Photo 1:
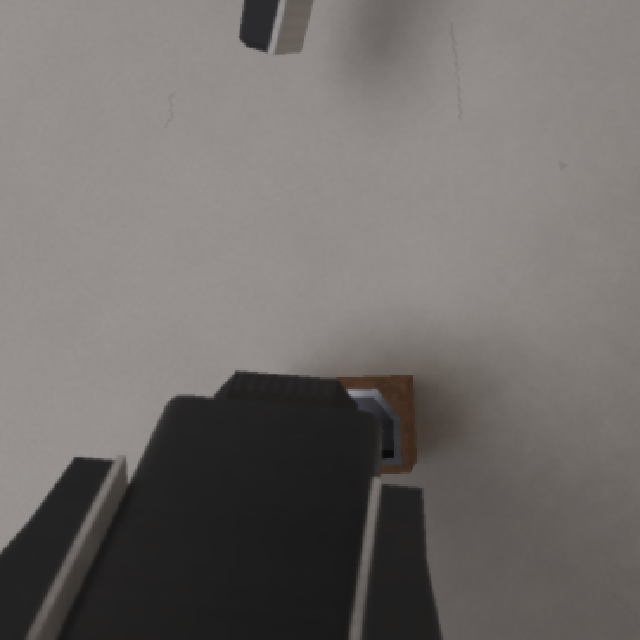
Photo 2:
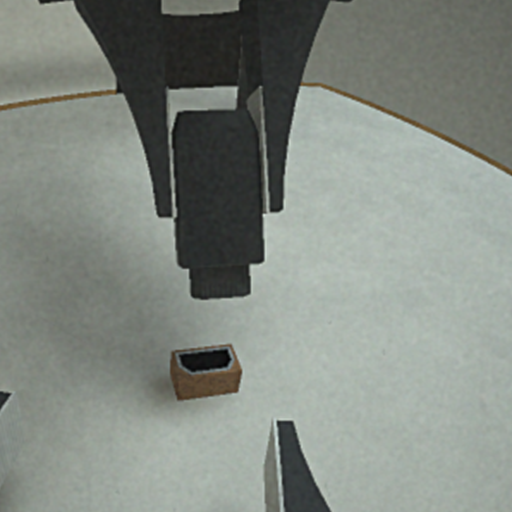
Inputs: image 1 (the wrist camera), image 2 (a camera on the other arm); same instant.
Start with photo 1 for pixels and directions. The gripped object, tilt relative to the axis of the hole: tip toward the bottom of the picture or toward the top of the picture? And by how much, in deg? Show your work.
Tip at (287, 403)
30 mm back along its center line: (229, 601)
If it were straight, that would be at (212, 440)
The difference has a component of 169.7 px toward the bottom of the picture
At about 12.14 px/mm, that's 169.7 / 12.14 = 14.0 mm
Its rear end leans asin(14.0 / 30) = 28° that way, so its tip points toward the top of the picture
Answer: 28 degrees up
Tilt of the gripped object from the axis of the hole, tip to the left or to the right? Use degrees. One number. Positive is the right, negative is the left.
-1
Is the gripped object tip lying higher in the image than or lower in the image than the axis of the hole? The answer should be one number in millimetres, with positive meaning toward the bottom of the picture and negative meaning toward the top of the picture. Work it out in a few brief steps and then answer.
Tip at (287, 403), hole at (333, 428)
Gap along the axis ≈ 30.8 mm
Pushed straight in, it lands at (333, 380)
Its miss has a component of 47.9 px toward the top of the picture
Scale that way ≈ 7.33 px/mm
Offset = 47.9 / 7.33 = 6.5 mm
Answer: -6.5
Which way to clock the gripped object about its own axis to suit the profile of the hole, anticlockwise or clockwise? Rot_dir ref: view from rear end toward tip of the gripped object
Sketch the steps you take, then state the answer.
Across its tip, its midline runs from (216, 397) to (358, 409)
Matched to the hole, that would run from (217, 405) to (358, 401)
So it's rolled about 8° clockwise
Answer: anticlockwise
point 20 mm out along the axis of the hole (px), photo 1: (306, 449)
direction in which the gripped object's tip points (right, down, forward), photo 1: [0.10, -0.42, 0.90]
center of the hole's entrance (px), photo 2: (206, 360)
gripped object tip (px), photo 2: (221, 295)
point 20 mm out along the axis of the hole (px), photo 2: (211, 312)
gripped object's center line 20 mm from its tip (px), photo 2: (217, 219)
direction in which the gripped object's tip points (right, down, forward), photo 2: [0.06, 0.98, 0.21]
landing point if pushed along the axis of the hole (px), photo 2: (211, 375)
